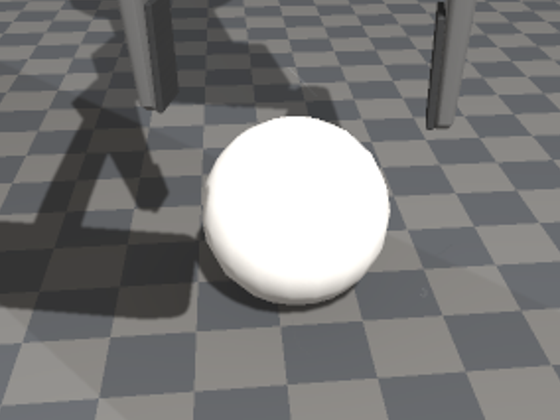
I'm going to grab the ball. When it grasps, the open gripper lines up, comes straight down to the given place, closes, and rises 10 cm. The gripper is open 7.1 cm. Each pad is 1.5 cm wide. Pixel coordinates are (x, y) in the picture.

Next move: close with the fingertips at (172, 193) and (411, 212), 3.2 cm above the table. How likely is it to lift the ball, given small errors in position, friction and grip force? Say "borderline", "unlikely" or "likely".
likely
